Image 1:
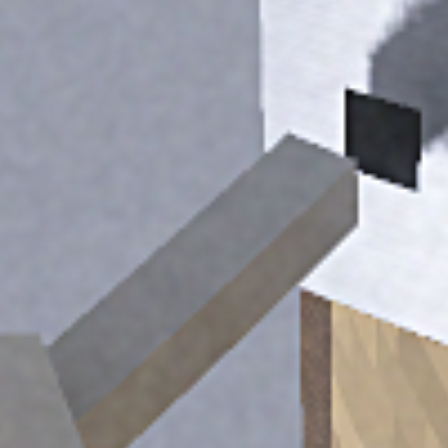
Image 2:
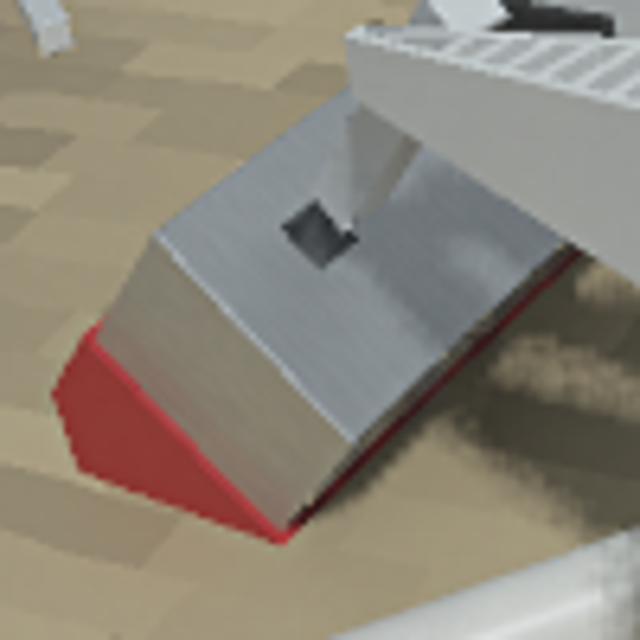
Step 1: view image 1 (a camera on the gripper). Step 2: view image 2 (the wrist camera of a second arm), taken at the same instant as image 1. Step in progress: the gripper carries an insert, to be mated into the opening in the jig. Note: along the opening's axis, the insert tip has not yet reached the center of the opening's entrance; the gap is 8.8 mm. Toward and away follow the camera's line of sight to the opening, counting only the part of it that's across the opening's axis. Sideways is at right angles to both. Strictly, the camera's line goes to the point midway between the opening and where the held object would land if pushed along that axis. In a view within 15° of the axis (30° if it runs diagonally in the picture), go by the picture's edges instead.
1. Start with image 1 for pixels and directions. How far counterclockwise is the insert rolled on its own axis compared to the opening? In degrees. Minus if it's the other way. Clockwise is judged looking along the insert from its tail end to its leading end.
-5
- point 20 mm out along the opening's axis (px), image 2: (377, 152)
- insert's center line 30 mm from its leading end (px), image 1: (98, 387)
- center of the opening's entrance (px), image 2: (319, 234)

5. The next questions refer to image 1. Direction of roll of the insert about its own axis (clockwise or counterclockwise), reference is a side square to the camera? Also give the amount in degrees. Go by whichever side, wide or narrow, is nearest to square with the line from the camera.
counterclockwise, 36°
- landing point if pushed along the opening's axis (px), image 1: (384, 138)
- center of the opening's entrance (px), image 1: (382, 140)
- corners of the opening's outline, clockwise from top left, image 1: (345, 87), (421, 110), (419, 193), (345, 168)

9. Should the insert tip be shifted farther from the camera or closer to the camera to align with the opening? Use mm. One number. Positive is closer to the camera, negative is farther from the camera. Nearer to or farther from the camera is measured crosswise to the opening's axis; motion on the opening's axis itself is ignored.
-0.3

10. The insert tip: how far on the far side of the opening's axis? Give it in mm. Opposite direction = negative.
-0.3

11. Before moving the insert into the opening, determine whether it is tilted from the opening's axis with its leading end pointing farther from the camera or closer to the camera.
closer

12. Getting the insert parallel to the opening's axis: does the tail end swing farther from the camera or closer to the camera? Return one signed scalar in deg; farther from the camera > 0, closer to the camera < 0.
-7
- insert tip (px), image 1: (326, 176)
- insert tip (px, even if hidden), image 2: (346, 199)
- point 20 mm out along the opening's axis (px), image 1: (243, 231)

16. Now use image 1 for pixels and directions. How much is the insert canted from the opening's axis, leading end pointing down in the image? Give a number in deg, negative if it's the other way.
-8
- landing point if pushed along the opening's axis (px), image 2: (321, 234)
